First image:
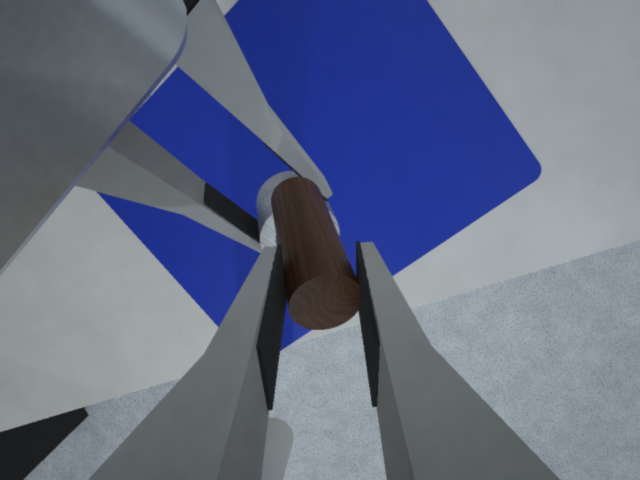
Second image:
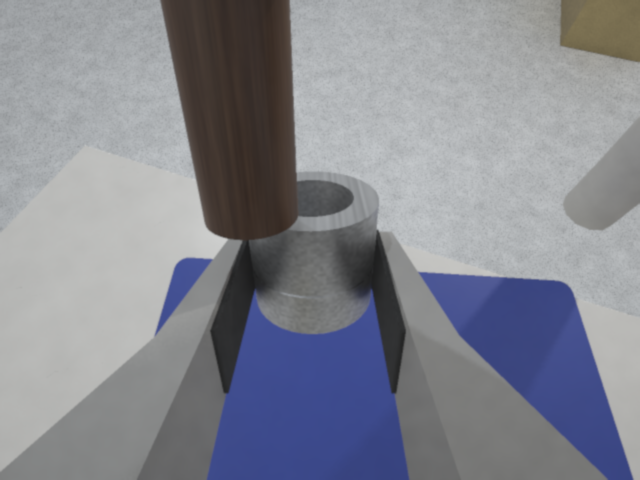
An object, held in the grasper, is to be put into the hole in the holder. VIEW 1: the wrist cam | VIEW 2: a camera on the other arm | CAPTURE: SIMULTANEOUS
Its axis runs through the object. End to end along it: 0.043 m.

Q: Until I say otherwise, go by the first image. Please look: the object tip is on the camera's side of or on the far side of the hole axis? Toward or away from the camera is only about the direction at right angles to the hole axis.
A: camera's side
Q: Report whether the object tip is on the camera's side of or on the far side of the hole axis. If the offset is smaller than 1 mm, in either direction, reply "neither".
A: camera's side
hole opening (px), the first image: (300, 238)
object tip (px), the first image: (296, 200)
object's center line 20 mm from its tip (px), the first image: (307, 239)
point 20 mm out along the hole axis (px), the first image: (311, 278)
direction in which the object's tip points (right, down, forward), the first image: [-0.19, -0.56, 0.81]
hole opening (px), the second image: (311, 196)
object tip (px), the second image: (252, 215)
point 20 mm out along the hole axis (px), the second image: (309, 84)
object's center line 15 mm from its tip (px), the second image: (240, 119)
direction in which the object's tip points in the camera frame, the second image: [0.00, 0.84, 0.54]
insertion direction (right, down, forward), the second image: [0.01, 0.84, 0.54]
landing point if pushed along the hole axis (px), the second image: (253, 228)
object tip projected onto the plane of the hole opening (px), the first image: (295, 196)
